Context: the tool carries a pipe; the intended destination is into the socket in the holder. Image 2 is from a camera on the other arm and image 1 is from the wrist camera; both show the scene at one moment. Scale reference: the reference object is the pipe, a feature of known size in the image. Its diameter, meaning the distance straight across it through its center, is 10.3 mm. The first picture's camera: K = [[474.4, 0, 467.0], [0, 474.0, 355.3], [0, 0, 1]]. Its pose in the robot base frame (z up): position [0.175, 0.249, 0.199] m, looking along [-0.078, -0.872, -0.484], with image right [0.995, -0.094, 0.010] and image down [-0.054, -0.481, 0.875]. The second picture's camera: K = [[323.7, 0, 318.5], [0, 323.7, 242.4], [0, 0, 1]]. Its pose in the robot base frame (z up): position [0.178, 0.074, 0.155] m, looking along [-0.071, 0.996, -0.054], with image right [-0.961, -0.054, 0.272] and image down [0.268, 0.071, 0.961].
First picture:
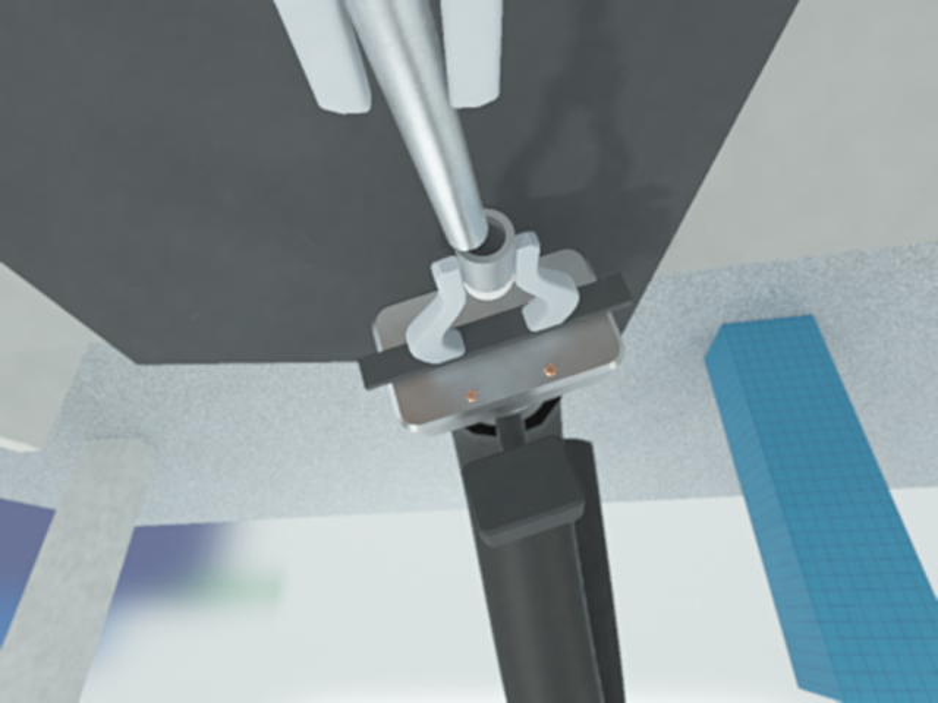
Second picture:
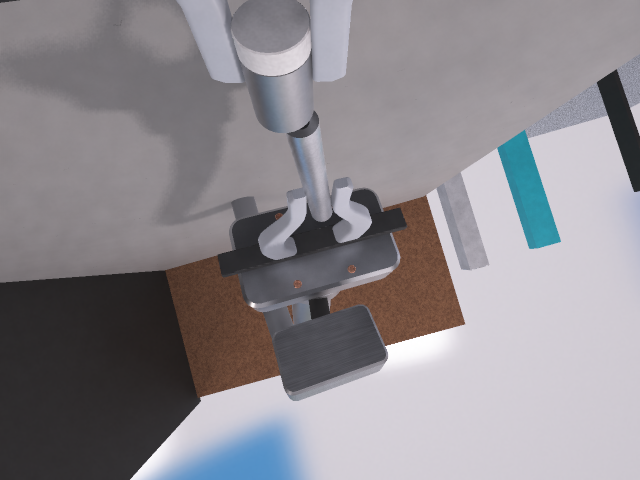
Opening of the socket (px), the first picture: [483, 236]
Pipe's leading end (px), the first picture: [467, 231]
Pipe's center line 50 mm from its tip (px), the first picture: [406, 57]
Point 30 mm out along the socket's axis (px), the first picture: [474, 158]
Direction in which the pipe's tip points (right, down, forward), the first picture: [0.17, 0.25, 0.95]
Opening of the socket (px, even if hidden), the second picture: [284, 107]
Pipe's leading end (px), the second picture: [300, 122]
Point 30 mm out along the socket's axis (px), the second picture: [293, 166]
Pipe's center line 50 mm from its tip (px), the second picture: [318, 196]
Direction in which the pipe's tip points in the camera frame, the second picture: [-0.09, -0.28, -0.96]
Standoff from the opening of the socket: 5.4 mm
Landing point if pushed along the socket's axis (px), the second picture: [299, 108]
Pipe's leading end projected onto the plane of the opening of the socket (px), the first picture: [468, 242]
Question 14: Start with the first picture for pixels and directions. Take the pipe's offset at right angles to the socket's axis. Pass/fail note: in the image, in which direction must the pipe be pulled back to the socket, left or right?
Right
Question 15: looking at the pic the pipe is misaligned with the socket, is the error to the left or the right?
to the left
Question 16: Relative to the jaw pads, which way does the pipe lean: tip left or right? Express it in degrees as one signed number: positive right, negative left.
8
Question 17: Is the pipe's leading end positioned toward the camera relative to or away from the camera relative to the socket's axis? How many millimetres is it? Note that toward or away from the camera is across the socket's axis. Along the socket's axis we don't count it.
Toward, 1.0 mm
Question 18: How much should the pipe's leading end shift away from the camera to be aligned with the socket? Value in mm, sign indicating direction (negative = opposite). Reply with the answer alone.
1.0
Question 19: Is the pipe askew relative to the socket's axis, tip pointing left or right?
Right
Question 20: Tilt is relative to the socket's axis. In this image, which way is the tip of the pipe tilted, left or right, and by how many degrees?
Right, 5 degrees
